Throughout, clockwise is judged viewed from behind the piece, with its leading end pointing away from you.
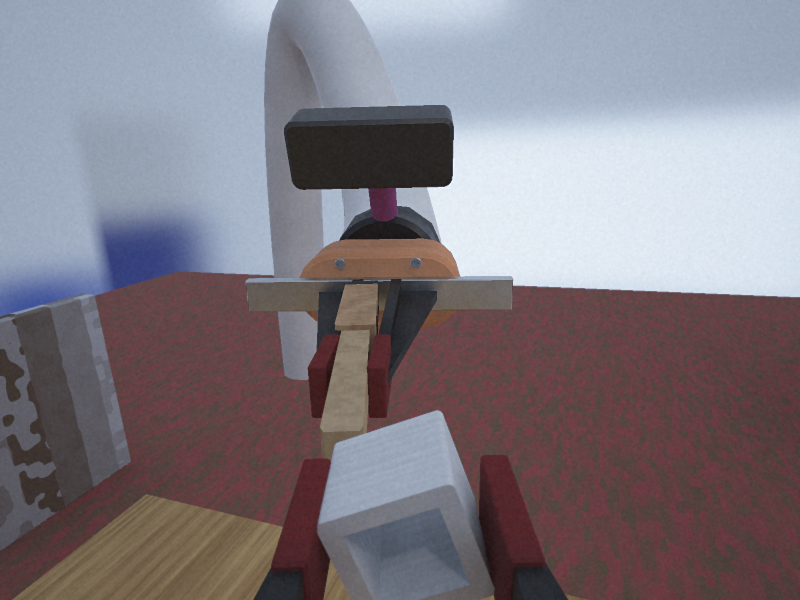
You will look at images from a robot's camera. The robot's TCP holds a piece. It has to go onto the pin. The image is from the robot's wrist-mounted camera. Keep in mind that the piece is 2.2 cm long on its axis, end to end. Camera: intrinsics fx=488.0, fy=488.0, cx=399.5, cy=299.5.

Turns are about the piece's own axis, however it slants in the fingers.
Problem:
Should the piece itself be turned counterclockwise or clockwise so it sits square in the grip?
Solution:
clockwise

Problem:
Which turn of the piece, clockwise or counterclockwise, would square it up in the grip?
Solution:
clockwise
